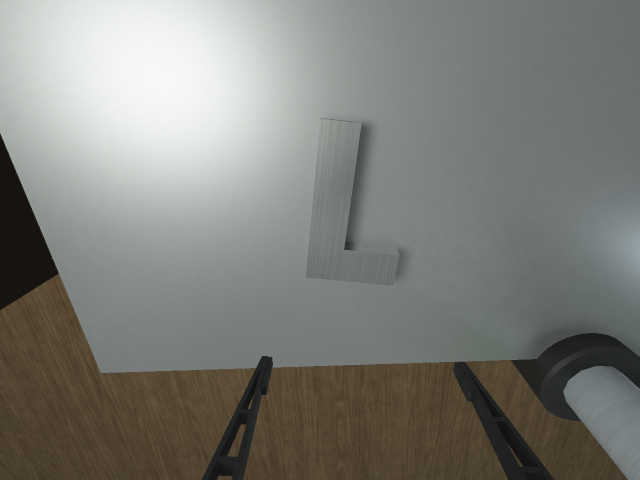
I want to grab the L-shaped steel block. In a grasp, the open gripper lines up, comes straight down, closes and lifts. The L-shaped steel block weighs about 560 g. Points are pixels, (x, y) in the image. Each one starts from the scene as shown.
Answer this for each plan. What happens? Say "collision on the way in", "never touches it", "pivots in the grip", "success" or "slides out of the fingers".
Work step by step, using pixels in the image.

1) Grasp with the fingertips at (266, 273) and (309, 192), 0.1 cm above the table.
Way in: a finger hits the L-shaped steel block at (313, 192).
Answer: collision on the way in

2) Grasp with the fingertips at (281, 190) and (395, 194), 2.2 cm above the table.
Way in: clear.
Between the pads: nothing. They close 0.6 cm short of it.
Answer: never touches it
